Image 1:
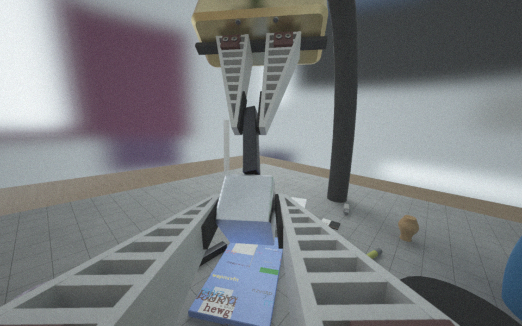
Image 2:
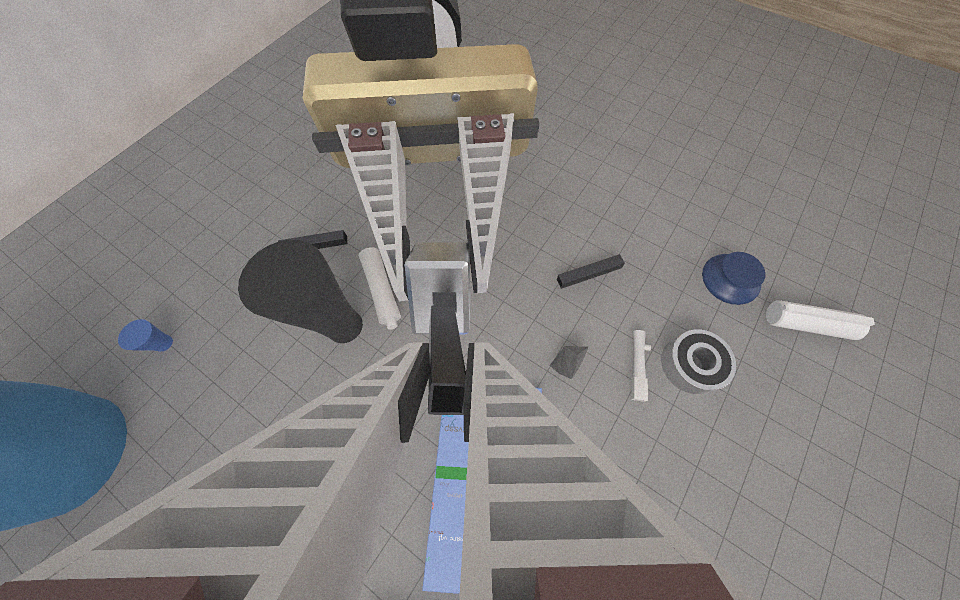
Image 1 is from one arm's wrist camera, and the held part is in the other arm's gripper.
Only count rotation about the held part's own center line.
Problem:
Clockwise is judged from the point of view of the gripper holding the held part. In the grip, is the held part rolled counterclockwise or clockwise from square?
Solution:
clockwise
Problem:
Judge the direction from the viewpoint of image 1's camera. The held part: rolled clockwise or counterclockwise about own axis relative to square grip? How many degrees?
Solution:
counterclockwise, 8°
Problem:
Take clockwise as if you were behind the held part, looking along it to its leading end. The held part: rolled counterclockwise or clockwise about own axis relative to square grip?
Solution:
clockwise
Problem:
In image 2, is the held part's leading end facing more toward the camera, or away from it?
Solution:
away
